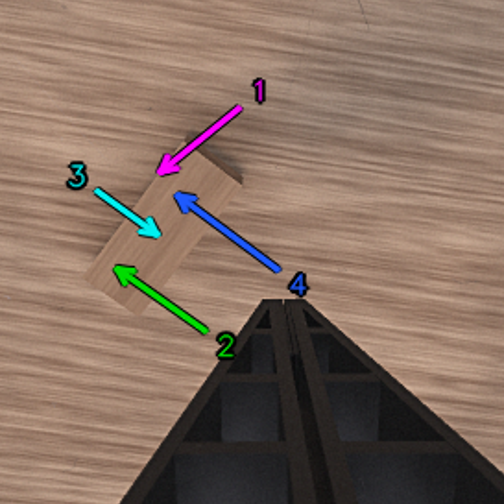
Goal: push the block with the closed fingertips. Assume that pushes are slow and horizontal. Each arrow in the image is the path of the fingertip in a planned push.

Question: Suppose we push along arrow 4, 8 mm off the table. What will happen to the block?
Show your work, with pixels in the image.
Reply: The push goes from [277, 269] to [178, 195].
In the image, it goes mostly left.
The center of mass is at [163, 226].
The push's line passes above the center of mass.
Pushing left, above the center of mass, turns it counterclockwise.
Answer: It slides, and turns counterclockwise by about 35° (seen from above).
